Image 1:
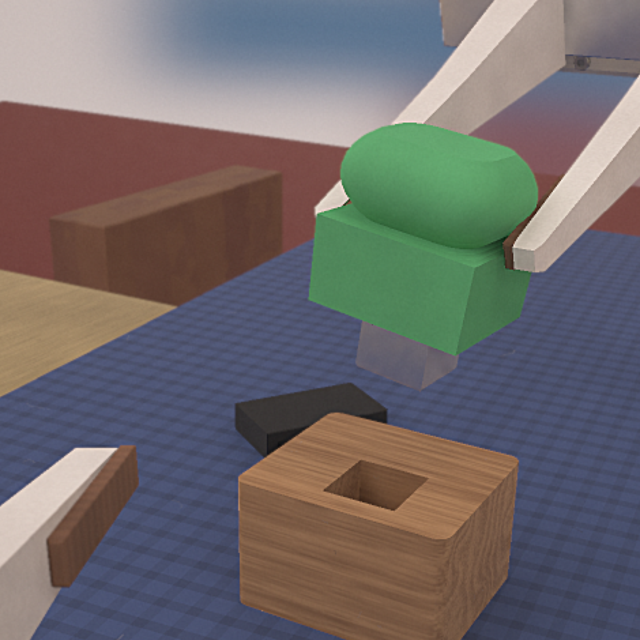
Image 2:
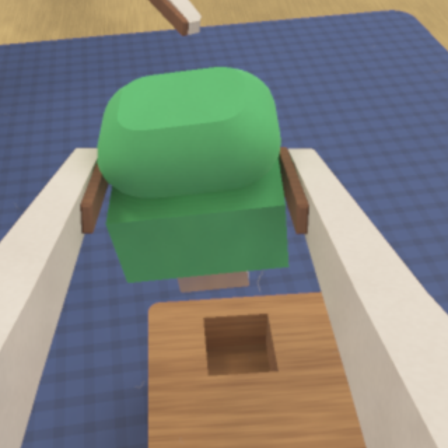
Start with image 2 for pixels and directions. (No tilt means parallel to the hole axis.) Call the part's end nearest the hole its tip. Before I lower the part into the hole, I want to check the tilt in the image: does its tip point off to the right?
Yes
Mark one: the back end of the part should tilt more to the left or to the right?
right
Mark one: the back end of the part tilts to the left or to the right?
left
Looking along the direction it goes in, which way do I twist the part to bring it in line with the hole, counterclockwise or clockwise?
Twist it 3.6° counterclockwise.
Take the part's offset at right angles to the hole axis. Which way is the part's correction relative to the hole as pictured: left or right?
Right
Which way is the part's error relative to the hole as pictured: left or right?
Left
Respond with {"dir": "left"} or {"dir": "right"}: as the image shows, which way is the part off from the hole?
{"dir": "left"}
